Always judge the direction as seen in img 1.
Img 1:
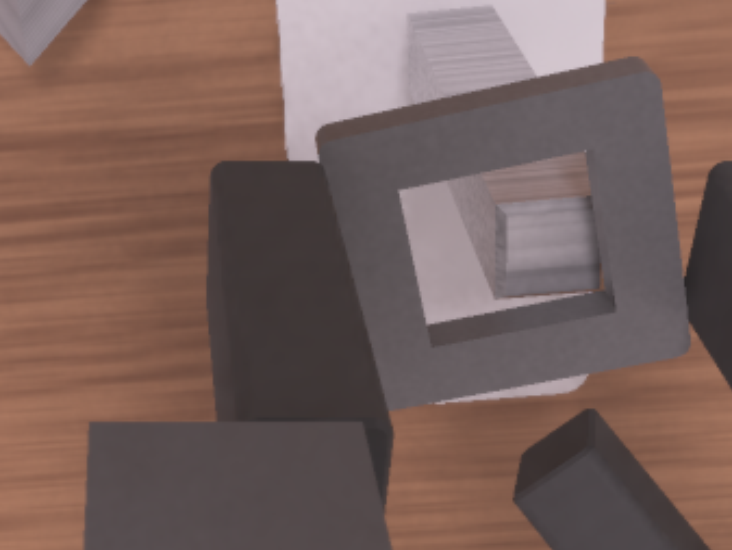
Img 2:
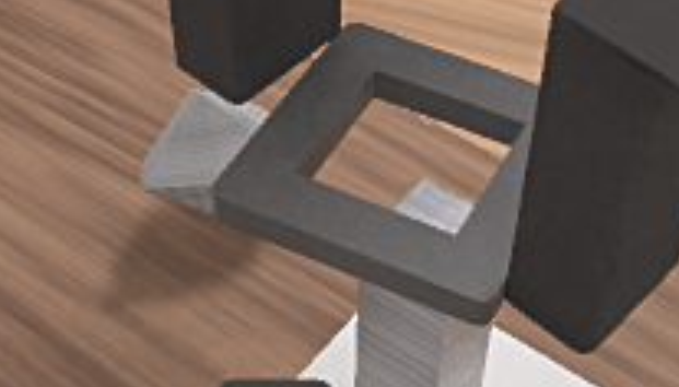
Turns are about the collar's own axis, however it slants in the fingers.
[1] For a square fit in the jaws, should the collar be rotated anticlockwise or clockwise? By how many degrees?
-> Clockwise, 15.1°

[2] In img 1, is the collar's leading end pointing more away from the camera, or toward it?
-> Away

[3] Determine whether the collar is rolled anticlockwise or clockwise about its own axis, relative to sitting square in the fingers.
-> Anticlockwise

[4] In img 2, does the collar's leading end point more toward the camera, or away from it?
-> Away
